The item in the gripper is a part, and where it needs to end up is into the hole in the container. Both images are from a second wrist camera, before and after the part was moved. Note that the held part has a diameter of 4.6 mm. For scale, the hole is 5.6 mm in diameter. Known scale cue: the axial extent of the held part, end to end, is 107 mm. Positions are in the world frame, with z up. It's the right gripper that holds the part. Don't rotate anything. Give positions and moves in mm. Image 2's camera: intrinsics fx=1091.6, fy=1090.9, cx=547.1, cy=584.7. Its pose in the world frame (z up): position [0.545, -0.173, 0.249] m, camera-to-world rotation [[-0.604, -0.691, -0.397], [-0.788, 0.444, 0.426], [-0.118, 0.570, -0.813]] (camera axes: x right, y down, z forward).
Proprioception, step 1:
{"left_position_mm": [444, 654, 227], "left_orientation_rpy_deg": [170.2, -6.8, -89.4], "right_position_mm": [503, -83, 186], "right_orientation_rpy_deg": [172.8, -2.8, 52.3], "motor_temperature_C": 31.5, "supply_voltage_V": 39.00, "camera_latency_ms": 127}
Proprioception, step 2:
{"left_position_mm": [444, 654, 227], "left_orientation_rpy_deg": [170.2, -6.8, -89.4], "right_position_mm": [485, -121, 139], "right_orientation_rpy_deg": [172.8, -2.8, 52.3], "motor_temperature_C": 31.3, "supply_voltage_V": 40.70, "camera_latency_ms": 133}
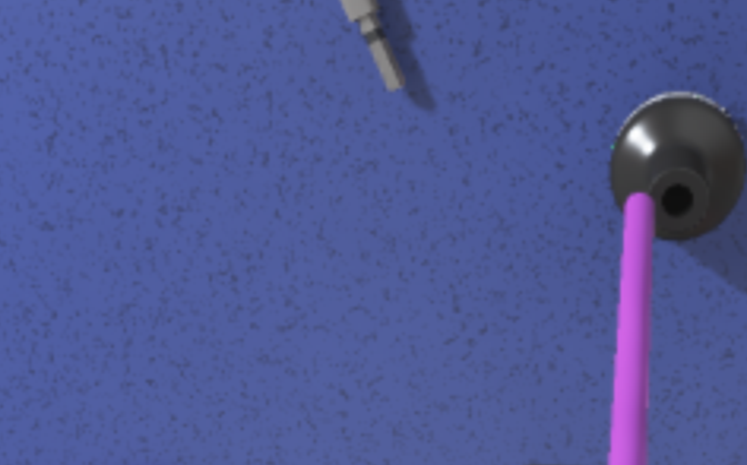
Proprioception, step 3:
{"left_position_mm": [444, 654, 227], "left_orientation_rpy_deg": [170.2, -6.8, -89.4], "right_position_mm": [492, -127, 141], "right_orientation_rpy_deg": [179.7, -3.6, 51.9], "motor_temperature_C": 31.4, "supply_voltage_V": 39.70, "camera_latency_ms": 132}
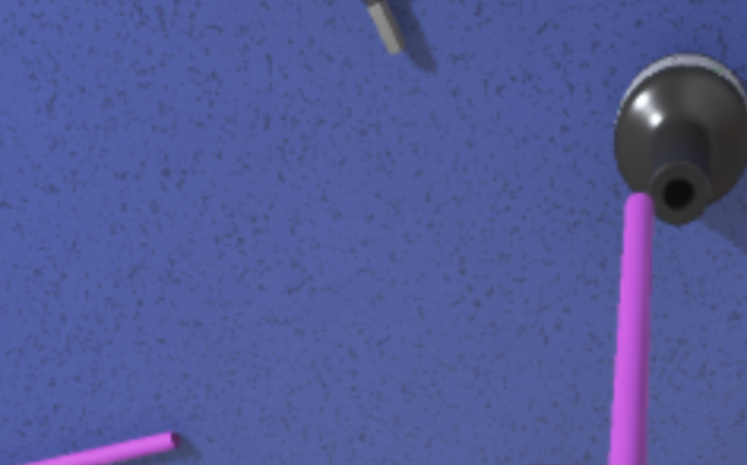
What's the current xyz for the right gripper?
[492, -127, 141]
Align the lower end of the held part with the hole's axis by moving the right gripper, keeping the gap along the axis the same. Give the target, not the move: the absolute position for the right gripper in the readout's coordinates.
[488, -132, 141]
